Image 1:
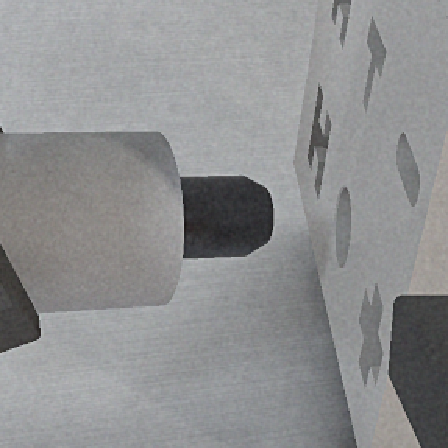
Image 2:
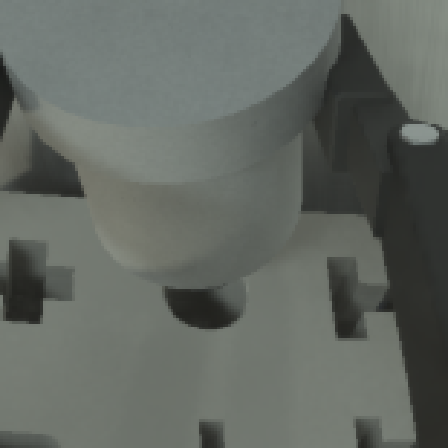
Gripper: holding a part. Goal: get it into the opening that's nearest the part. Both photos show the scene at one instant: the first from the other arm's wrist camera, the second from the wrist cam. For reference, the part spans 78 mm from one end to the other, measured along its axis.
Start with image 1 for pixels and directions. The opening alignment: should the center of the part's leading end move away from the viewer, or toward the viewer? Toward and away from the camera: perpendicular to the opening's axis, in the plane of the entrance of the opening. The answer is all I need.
away
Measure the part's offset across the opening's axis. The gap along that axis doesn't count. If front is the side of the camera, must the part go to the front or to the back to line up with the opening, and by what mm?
To the back, 5.5 mm.
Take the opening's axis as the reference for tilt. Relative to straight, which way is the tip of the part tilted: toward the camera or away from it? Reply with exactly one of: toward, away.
away
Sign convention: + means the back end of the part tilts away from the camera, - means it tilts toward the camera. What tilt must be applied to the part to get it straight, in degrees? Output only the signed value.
+13.2
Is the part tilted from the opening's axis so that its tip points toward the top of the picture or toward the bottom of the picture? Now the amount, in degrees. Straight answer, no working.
4.2 degrees up
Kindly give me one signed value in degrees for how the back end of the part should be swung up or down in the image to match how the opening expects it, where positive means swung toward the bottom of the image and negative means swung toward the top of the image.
-4.2°
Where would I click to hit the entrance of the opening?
[341, 227]
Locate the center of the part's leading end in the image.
[263, 215]
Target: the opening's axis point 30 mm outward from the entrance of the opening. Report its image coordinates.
[214, 222]
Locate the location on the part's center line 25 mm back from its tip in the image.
[157, 219]
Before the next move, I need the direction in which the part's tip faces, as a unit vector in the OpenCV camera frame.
[0.95, -0.06, 0.31]
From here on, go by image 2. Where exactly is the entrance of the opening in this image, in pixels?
[206, 292]
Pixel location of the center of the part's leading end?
[205, 262]
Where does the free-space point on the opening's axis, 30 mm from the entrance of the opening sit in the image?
[230, 214]
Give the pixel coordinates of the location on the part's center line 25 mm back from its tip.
[195, 196]
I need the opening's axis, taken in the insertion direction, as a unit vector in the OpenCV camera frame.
[-0.14, 0.73, 0.67]
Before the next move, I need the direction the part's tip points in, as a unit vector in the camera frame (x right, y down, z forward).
[0.09, 0.69, 0.72]
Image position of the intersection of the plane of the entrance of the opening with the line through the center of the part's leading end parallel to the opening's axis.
[191, 309]
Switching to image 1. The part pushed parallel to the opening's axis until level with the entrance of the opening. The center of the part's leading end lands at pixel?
[347, 218]
